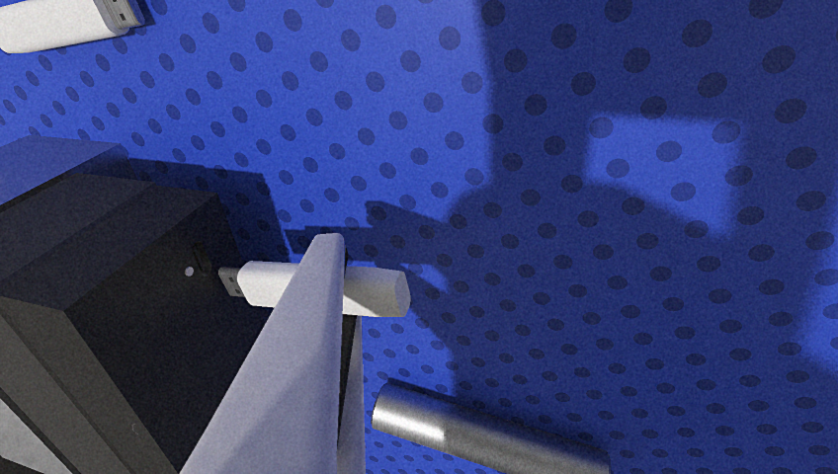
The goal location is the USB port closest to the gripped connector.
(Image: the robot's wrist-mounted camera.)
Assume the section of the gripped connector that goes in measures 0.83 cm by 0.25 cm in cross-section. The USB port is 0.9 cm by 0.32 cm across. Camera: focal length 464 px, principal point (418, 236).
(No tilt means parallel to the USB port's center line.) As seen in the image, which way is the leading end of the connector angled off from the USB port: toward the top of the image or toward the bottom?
bottom

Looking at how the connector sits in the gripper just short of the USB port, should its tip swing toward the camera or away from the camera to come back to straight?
Its tip should swing 4° toward the camera.

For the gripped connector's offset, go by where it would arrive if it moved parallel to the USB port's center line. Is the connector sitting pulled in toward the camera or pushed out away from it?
Pushed out away from the camera, 7.6 mm.

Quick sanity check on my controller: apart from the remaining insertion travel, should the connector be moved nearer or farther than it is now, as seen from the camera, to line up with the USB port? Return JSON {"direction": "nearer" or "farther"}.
{"direction": "nearer"}

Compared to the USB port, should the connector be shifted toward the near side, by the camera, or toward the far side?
Toward the near side, 7.6 mm.

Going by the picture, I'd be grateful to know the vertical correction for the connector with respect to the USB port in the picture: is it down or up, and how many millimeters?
Up, 4.0 mm

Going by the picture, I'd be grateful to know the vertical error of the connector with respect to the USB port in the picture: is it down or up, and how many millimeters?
Down, 4.0 mm
